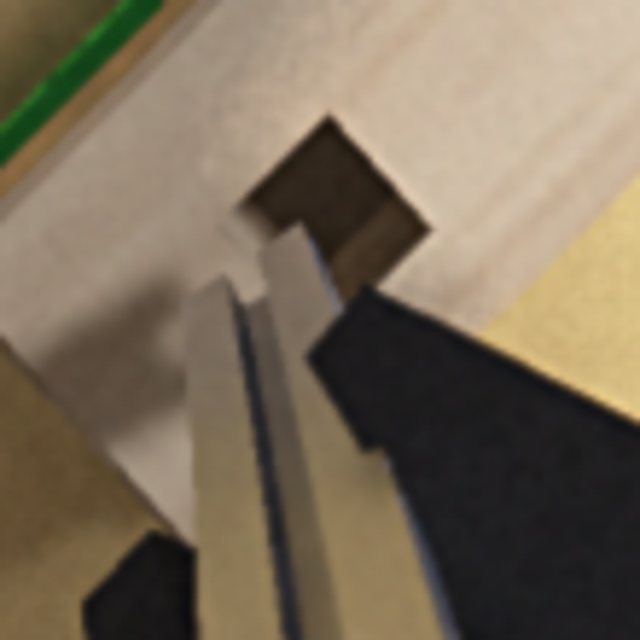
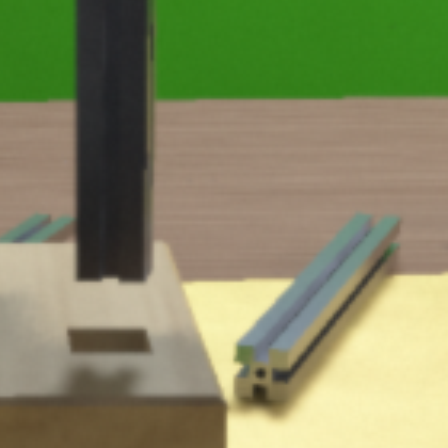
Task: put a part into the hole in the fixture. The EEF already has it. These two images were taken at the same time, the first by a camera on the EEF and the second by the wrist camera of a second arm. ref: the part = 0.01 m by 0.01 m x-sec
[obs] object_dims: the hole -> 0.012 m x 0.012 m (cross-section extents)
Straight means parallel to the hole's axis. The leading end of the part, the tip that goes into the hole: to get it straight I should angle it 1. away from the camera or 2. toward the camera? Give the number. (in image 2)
1
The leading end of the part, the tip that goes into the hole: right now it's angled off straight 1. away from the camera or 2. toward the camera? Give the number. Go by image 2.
2
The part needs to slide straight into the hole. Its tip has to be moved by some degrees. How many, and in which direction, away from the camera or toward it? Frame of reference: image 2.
5 degrees, away from the camera.
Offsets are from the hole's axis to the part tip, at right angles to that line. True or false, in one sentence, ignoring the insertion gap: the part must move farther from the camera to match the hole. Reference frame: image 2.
True, it must move farther from the camera.
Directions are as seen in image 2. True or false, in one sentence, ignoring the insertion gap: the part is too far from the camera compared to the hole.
False, it is not too far from the camera.
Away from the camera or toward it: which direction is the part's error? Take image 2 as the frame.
Toward the camera.
